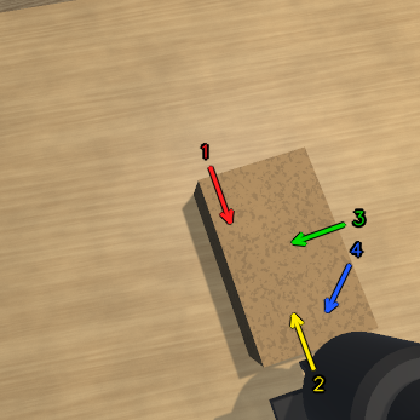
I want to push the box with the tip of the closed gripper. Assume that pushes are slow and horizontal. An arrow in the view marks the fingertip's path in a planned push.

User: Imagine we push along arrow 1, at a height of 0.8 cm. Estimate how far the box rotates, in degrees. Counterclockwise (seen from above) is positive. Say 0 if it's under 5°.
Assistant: 6
